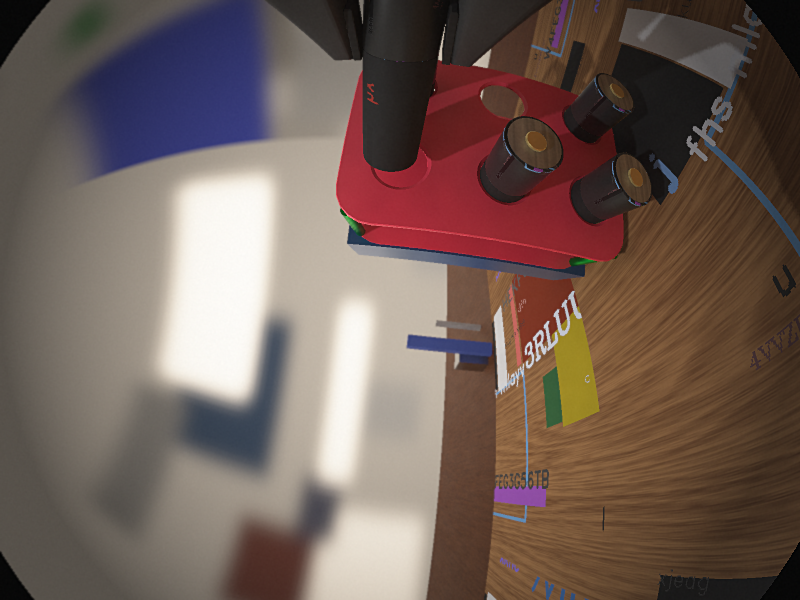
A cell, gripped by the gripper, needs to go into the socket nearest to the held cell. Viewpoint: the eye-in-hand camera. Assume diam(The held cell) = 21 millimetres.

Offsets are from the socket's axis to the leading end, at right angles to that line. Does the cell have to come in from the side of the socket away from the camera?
Yes
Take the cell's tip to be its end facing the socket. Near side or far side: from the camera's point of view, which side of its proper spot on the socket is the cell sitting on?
Far side
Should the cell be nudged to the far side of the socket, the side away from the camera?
No
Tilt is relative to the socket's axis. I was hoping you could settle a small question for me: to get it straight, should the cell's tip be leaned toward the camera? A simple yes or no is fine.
No
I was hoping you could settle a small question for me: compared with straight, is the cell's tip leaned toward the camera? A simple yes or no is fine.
Yes
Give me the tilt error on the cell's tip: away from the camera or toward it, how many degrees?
Toward the camera, 16.0°
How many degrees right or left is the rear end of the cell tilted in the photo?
6.8° right.
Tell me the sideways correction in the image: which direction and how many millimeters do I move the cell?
Right, 3.9 mm
